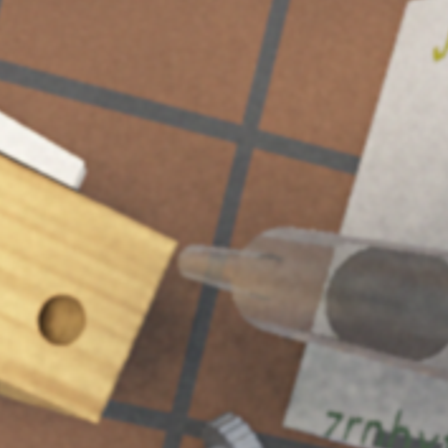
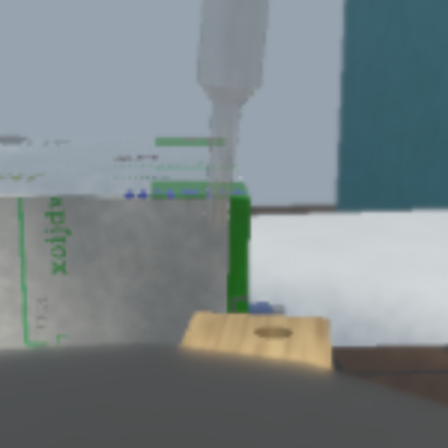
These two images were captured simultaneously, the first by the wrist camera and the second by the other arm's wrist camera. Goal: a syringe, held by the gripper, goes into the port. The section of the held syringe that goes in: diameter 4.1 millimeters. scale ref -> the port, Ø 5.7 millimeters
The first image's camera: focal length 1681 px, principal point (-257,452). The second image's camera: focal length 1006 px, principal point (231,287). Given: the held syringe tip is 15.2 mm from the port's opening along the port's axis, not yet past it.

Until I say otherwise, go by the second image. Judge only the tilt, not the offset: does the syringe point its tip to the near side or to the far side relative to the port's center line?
Far side
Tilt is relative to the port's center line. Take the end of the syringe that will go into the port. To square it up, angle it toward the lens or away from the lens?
Toward the lens
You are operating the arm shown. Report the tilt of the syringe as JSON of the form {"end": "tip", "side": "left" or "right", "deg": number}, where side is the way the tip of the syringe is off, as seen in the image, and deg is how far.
{"end": "tip", "side": "left", "deg": 5}
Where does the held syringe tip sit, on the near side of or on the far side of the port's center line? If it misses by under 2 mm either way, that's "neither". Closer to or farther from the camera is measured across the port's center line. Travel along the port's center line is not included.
Far side
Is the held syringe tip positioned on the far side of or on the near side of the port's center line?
Far side
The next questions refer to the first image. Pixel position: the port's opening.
(61,320)
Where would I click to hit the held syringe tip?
(194,262)
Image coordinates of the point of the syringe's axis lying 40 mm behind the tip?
(390,302)
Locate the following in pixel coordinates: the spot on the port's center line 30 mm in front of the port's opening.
(190,339)
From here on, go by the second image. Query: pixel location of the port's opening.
(273,332)
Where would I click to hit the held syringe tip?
(216,222)
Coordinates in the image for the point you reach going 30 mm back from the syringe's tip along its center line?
(235,11)
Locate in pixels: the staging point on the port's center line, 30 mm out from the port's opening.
(278,125)
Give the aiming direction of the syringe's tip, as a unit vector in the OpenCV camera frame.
[-0.09, 0.93, 0.34]
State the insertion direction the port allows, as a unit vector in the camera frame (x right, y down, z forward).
[-0.01, 0.96, 0.28]
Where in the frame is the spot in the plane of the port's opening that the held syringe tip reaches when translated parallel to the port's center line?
(215,321)
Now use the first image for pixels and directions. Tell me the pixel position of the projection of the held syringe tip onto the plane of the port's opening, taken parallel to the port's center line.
(129,258)
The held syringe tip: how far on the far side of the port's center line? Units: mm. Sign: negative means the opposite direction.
7
